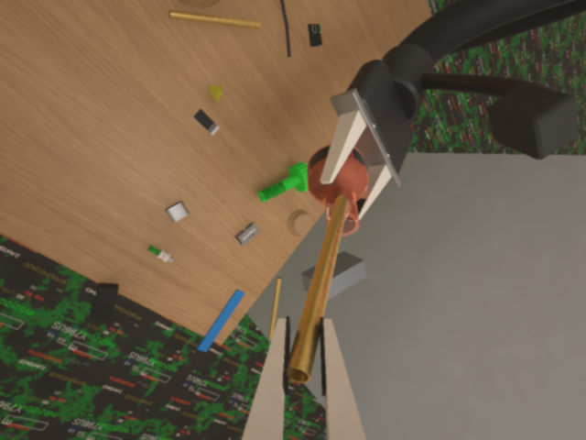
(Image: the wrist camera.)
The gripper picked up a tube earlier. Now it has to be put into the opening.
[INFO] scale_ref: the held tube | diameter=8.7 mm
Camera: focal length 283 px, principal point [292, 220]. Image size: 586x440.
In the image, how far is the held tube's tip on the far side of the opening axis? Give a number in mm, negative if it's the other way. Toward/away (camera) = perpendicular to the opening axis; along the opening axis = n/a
-25
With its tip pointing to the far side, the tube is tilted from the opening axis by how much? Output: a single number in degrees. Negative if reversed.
14
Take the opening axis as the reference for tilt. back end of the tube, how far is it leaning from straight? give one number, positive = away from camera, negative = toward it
-14°
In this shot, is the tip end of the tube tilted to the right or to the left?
It's tilted to the right.
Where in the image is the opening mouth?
[342, 225]
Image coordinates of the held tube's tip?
[341, 201]
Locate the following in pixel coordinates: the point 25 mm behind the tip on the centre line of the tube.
[337, 220]
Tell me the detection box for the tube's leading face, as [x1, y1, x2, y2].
[335, 195, 348, 206]
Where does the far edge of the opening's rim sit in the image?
[344, 233]
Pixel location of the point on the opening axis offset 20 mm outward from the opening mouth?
[345, 245]
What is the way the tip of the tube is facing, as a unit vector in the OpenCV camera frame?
[0.26, -0.52, 0.81]
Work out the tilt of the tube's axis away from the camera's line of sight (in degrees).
29°
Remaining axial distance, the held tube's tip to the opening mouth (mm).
1 mm
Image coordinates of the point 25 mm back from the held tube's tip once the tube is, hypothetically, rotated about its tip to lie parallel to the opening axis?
[345, 227]
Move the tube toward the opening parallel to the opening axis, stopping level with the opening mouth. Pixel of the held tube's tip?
[341, 199]
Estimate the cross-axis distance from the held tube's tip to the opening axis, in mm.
25 mm
